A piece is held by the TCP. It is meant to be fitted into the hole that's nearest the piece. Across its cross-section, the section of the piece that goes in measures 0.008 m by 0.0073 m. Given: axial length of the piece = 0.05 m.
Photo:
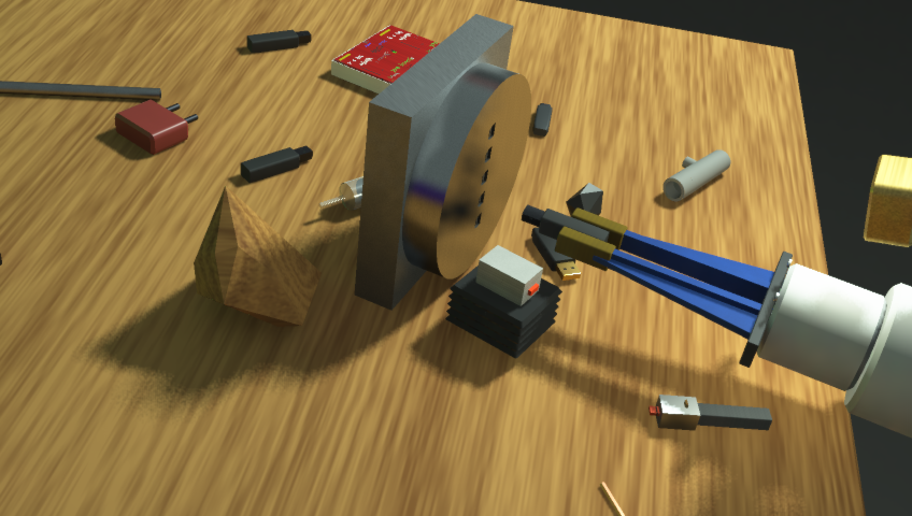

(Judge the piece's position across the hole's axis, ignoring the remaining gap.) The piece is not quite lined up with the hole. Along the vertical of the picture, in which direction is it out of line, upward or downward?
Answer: Upward
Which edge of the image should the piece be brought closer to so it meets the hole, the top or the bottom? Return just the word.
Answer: bottom
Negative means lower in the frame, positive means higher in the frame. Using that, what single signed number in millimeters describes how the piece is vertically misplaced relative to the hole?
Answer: +1 mm
